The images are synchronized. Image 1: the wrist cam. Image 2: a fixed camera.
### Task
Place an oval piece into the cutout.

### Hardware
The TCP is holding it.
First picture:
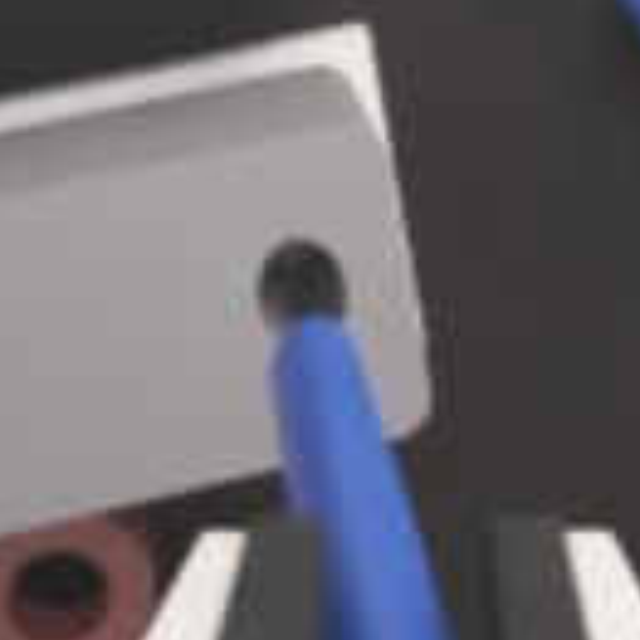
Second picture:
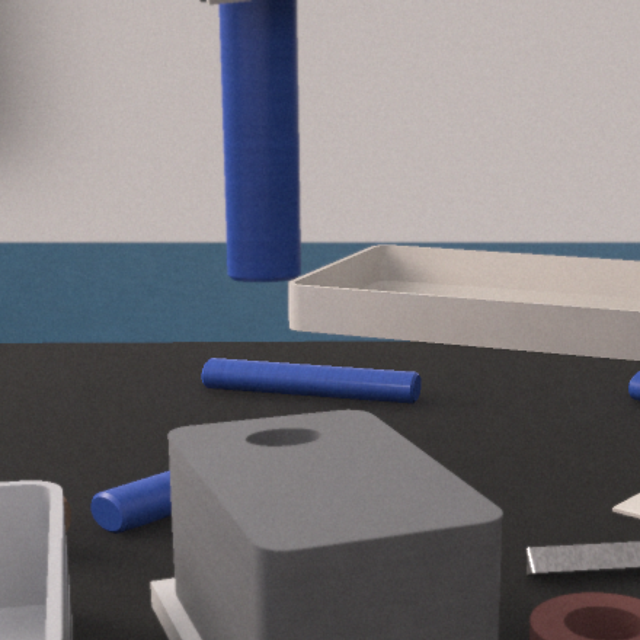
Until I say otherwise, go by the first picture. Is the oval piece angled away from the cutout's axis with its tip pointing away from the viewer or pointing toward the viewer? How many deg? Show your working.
If it were straight, the oval piece would be seen about 24° from end-on
It's seen about 24° from end-on
Its rear end leans 24 - 24 = 0°
Answer: 0°
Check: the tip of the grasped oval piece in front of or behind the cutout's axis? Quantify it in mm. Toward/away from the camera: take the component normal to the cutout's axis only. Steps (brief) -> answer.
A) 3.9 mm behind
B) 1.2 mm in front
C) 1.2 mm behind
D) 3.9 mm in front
The first picture: tip at [315, 375], cutout at [302, 295]
The second picture: tip at [264, 278], cutout at [283, 437]
Let g be the gap along the axis, d the offset away from the first picture's camera, and s the offset to the right in the first picture
s ≈ -0.9 mm
In the first picture it looks 9.2 mm out along the axis: 0.37 g + 0.93 d = 9.2
In the second picture it looks 32.2 mm out along the axis: 0.95 g + 0.1 d + 0.28 s = 32.2
Solving: g = 34.6 mm, d = -3.9 mm
Answer: D
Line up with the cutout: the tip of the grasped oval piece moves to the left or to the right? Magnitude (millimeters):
right, 0.9 mm
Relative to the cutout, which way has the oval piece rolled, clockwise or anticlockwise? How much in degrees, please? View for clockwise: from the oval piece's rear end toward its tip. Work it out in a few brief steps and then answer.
Across its tip, its midline runs from [277, 378] to [352, 373]
Matched to the cutout, that would run from [277, 384] to [352, 367]
So it's rolled about 11° clockwise
Answer: clockwise, 11°
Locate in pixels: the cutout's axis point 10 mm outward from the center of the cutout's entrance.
[309, 322]
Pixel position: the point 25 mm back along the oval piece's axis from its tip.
[340, 479]
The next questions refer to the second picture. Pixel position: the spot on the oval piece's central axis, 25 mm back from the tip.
[261, 152]
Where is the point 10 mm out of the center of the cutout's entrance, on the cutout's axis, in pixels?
[282, 391]
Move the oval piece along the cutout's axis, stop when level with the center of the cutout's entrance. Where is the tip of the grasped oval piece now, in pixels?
[268, 440]
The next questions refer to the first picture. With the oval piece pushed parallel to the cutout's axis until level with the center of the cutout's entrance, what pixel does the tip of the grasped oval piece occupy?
[290, 271]
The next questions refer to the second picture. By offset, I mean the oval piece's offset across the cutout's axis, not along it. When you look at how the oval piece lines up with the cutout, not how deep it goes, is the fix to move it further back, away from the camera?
Yes
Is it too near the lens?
Yes
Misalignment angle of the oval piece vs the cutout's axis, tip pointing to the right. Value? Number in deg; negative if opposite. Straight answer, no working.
0
